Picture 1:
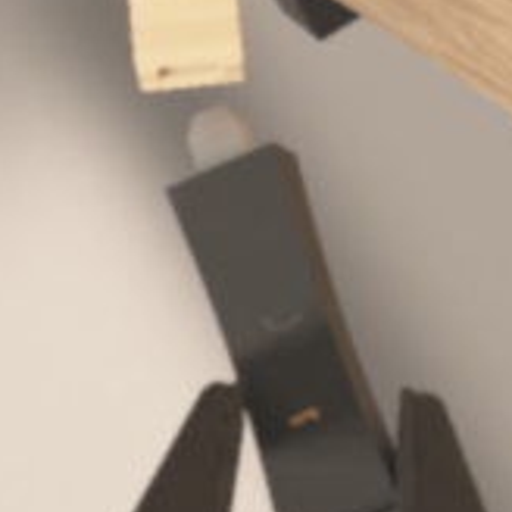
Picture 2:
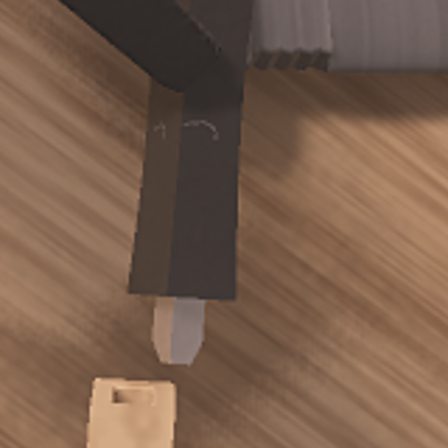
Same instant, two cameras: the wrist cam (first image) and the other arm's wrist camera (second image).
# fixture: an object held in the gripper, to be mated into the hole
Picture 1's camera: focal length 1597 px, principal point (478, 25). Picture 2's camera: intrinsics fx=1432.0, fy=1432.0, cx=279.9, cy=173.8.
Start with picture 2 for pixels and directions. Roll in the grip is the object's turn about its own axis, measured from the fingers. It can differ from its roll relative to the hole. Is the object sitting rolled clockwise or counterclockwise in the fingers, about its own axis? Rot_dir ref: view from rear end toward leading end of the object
counterclockwise
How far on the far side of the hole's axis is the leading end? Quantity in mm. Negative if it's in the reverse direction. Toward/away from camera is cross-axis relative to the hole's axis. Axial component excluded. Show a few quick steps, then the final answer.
Picture 2: leading end at (175, 363), hole at (133, 394)
Picture 1: leading end at (211, 111), hole at (190, 72)
Let g be the gap along the axis, d the offset away from picture 2's camera, and s the offset to the right in picture 2
s ≈ 3.1 mm
In picture 2 it looks 2.7 mm out along the axis: 0.96 g + 0.28 d = 2.7
In picture 1 it looks 1.3 mm across the axis (right is positive): 1.0 d + 0.01 s = 1.3
Solving: g = 2.4 mm, d = 1.3 mm
=> 1.3
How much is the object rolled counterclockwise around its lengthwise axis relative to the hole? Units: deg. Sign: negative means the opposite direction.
19
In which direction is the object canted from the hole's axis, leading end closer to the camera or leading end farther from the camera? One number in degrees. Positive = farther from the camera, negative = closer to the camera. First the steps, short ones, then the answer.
If it were straight, the object would be seen about 75° from end-on
It's seen about 87° from end-on
Its rear end leans 87 - 75 = 12° farther from the camera, so its leading end points closer to the camera
=> -12
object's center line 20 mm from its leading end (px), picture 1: (289, 341)
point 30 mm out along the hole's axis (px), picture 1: (227, 450)
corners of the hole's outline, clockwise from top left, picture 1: (160, 69), (219, 62), (220, 75), (162, 81)
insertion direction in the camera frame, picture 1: [-0.15, -0.92, 0.35]
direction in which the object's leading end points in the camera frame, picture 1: [-0.36, -0.88, 0.31]
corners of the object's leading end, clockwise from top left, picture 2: (160, 361), (178, 362), (190, 364), (171, 363)
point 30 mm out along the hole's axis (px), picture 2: (161, 20)
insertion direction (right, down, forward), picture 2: [-0.08, 0.99, 0.13]
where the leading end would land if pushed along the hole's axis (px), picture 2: (173, 392)
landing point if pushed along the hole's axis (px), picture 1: (208, 83)
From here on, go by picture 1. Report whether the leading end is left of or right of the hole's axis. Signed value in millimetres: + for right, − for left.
1.3
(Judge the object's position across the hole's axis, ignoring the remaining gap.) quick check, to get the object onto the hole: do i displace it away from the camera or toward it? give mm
toward the camera, 3.1 mm
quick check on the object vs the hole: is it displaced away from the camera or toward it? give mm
away from the camera, 3.1 mm
